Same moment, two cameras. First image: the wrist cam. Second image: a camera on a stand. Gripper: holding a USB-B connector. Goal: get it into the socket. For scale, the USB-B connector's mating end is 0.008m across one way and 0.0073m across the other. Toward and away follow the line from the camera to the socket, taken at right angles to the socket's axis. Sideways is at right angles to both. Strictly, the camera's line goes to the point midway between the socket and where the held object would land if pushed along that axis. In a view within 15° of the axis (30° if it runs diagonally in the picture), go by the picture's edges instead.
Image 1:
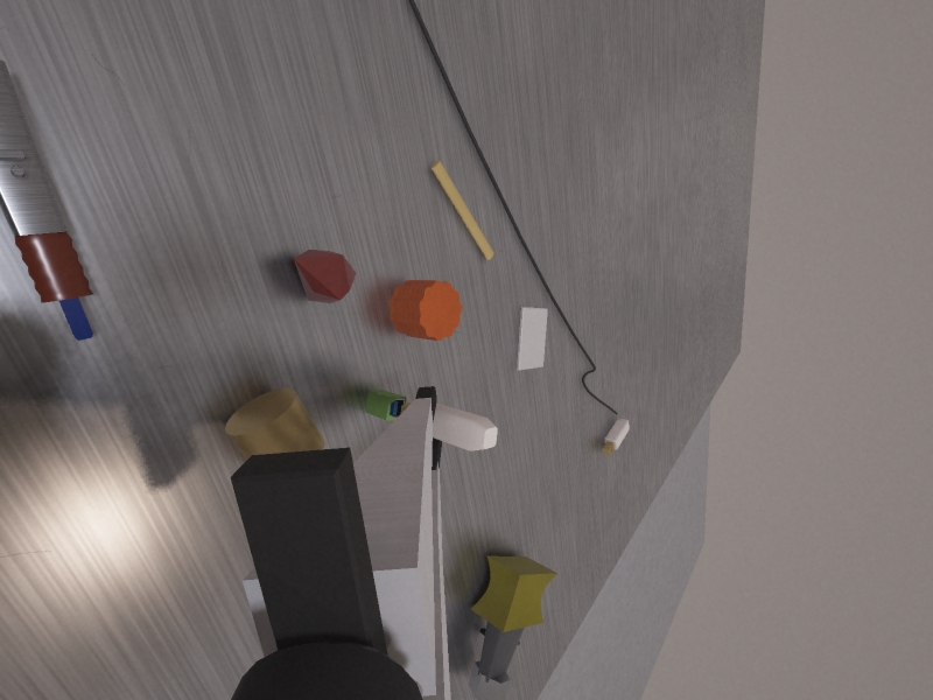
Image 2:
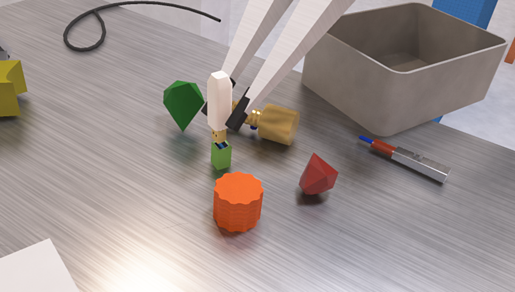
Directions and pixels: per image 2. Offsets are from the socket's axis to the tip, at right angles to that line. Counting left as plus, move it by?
-1.7 mm
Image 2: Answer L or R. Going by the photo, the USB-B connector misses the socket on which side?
L
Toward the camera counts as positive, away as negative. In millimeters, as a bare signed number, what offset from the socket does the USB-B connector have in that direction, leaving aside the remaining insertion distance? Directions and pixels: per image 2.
0.9
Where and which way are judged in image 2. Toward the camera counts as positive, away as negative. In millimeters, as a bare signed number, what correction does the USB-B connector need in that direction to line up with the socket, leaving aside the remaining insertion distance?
-0.9
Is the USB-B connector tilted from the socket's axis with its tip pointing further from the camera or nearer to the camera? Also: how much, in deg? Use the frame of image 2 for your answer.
Further, 1°
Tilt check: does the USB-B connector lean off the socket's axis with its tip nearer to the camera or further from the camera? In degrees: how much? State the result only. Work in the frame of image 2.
Further, 1°
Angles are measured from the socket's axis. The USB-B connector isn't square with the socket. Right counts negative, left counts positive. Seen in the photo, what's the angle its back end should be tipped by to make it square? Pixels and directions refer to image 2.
-2°
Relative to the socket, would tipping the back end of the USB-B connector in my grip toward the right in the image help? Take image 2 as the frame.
Yes
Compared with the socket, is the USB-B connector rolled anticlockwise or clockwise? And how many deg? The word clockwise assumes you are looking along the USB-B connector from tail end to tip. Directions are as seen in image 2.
Anticlockwise, 5°
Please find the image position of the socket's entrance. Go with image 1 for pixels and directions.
[396, 408]
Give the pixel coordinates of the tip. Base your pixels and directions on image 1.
[406, 410]
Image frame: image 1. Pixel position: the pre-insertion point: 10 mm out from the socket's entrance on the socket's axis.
[410, 413]
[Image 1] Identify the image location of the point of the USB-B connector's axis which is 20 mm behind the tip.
[436, 420]
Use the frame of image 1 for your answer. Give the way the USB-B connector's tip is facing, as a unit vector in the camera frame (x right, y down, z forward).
[-0.77, -0.13, 0.63]
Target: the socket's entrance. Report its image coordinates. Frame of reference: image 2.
[221, 144]
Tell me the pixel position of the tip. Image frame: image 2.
[219, 139]
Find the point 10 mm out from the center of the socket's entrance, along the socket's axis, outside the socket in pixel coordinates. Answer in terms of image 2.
[222, 132]
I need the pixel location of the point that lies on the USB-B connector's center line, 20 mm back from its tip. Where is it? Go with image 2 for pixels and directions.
[219, 114]
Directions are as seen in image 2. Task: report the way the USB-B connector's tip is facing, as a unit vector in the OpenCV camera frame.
[-0.05, 0.79, 0.60]
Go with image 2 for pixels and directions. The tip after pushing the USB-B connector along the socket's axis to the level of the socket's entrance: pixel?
[219, 145]
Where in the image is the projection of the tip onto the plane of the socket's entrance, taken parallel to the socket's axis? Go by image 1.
[399, 408]
